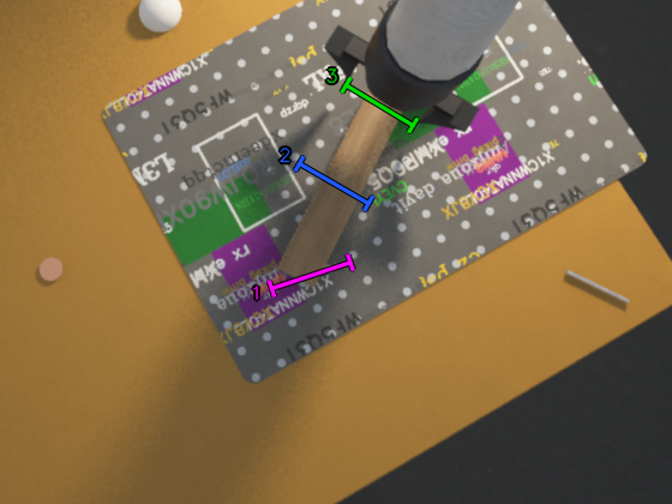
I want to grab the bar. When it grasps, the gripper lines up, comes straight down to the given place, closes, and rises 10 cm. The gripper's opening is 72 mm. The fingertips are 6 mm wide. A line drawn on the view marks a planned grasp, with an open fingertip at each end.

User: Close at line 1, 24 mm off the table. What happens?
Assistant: The fingers miss it, and close on air.
